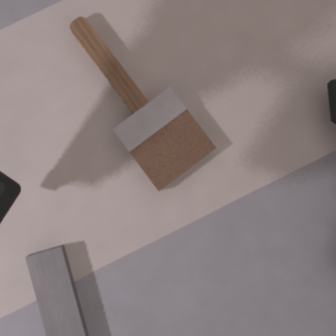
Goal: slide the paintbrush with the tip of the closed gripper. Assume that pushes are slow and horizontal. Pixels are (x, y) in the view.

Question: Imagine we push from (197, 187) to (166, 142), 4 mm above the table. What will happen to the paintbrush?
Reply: It slides along with almost no turn.
